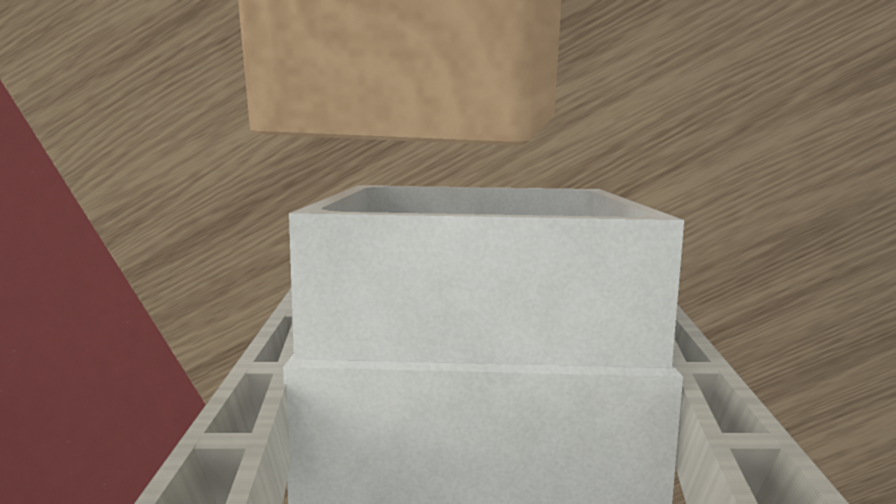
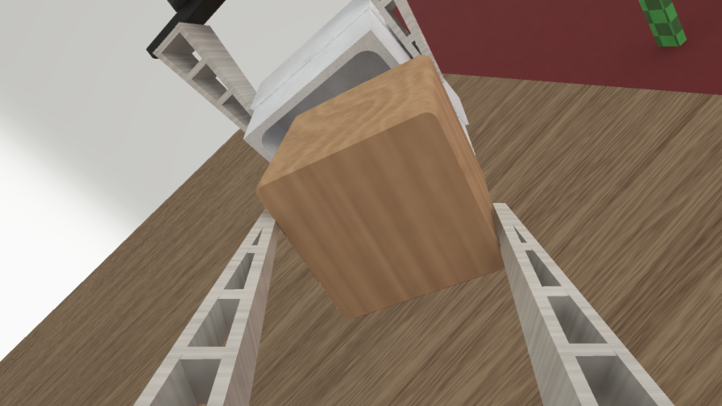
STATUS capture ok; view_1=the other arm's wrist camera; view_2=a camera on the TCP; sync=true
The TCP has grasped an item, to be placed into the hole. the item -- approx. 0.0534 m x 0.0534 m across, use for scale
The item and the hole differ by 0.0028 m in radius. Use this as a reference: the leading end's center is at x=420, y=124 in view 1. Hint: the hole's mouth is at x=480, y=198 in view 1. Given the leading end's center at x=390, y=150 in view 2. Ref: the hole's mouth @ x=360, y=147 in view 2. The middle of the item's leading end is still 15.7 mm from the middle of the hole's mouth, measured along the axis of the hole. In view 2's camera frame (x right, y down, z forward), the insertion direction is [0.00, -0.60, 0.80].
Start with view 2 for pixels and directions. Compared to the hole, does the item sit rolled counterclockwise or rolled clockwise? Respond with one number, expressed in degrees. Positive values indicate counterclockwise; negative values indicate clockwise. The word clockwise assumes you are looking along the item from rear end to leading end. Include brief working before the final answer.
Across its leading end, its midline runs from x=329, y=177 to x=457, y=121
Matched to the hole, that would run from x=337, y=188 to x=449, y=107
So it's rolled about 12° clockwise
Answer: -12
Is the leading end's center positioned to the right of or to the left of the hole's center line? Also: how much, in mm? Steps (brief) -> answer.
Leading end at x=390, y=150, hole at x=360, y=147
Gap along the axis ≈ 15.7 mm
Pushed straight in, it lands at x=388, y=129
Its miss has a component of 28.7 px right
Scale that way ≈ 2.54 px/mm
Offset = 28.7 / 2.54 = 11.3 mm
Answer: right, 11.3 mm
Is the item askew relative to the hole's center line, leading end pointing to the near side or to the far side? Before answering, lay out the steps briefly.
If it were straight, the item would be seen about 31° from end-on
It's seen about 25° from end-on
Its rear end leans 31 - 25 = 6° to the near side, so its leading end points to the far side
Answer: far side
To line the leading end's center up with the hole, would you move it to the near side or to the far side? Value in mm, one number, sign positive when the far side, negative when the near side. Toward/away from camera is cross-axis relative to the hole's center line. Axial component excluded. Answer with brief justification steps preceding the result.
View 2: leading end at x=390, y=150, hole at x=360, y=147
View 1: leading end at x=420, y=124, hole at x=480, y=198
Let g be the gap along the axis, d the offset away from view 2's camera, and s the offset to the right in view 2
s ≈ 11.3 mm
In view 2 it looks 1.2 mm out along the axis: 0.5 g + 0.86 d - 0.05 s = 1.2
In view 1 it looks 15.7 mm out along the axis: 1.0 g + 0.07 d + 0.05 s = 15.7
Solving: g = 15.6 mm, d = -7.0 mm
Answer: 7.0
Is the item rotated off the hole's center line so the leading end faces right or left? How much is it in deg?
right, 5 degrees
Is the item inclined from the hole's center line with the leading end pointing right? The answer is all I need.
yes
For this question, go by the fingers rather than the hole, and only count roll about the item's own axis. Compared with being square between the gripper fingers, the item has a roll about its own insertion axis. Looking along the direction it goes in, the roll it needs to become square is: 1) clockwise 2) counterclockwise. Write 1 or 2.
1
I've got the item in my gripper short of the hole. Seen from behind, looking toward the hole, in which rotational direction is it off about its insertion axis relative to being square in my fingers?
Counter-clockwise
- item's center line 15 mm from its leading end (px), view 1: x=420, y=52
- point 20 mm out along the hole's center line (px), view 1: x=483, y=104
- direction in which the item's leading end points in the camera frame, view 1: [-0.01, 0.95, 0.31]
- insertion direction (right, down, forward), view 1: [-0.01, 0.98, 0.18]
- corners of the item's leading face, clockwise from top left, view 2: x=293, y=119, x=426, y=53, x=484, y=180, x=360, y=229
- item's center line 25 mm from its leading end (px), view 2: x=387, y=183
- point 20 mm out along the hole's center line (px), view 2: x=360, y=174
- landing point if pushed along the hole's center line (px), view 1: x=420, y=196
